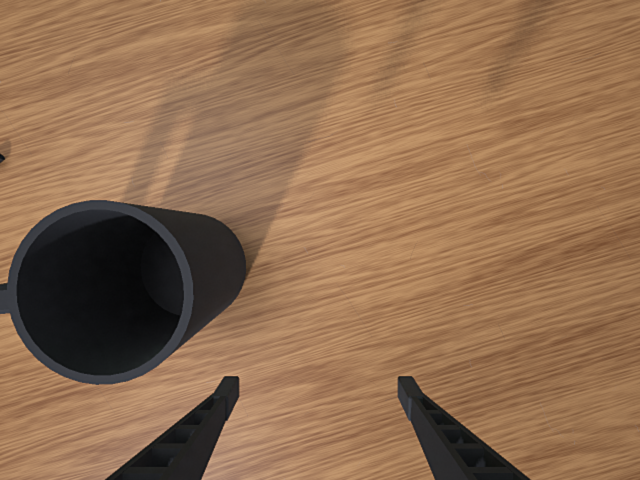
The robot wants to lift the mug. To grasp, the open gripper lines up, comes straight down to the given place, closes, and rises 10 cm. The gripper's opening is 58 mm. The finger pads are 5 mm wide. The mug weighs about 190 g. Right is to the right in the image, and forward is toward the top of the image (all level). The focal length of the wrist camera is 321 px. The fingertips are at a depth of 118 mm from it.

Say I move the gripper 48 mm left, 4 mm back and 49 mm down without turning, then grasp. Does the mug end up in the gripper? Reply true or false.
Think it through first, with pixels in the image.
Open fingertips: [170, 348] and [282, 348]
Their height above the table: 41 mm
Way in: a finger hits the mug at [100, 383].
Answer: false

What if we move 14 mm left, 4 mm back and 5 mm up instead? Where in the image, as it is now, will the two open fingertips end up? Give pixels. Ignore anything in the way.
[194, 405] and [359, 405]
